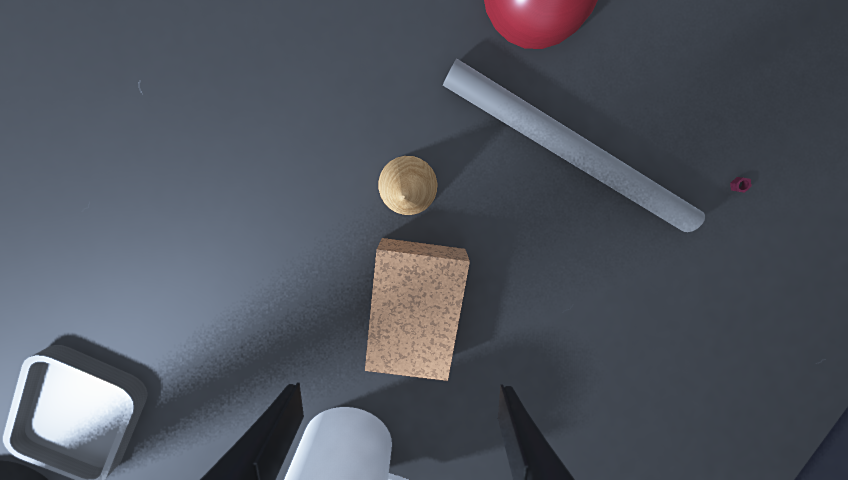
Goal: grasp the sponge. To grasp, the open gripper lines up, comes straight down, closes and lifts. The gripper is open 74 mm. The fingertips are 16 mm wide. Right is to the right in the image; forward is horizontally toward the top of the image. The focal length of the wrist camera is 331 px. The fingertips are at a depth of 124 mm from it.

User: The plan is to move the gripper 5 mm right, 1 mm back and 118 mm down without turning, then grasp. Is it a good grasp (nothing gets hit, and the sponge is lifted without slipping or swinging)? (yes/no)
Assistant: yes
